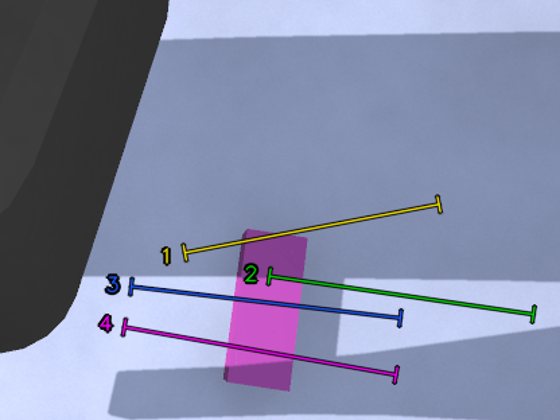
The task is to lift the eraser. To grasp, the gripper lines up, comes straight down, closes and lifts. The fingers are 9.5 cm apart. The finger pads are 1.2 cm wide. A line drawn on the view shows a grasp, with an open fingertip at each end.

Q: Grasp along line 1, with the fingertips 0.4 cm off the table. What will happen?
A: It slips out as the fingers close.
